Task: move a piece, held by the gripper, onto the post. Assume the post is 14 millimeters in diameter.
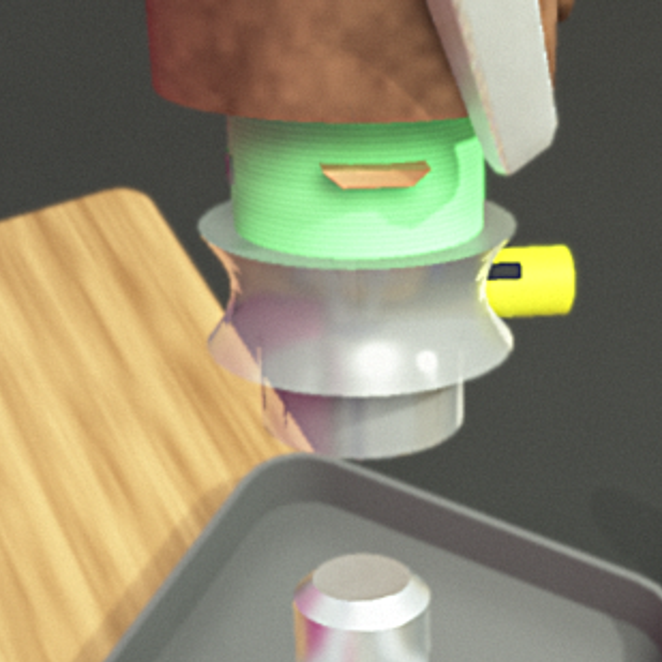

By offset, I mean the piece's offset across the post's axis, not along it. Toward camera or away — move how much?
2.6 mm away from the camera.
